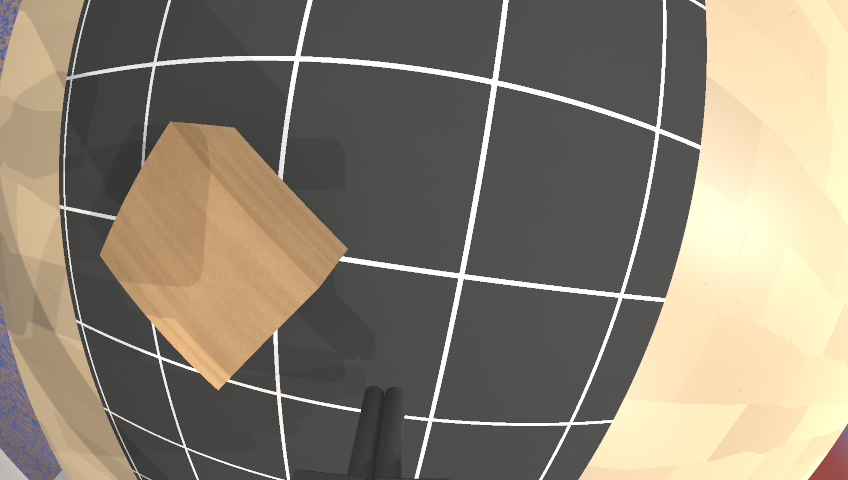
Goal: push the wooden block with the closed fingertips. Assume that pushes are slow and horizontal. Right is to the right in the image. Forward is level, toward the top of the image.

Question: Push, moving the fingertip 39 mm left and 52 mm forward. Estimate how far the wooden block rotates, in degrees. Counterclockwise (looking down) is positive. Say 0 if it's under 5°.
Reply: 24

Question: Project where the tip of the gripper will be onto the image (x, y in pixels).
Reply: (240, 236)
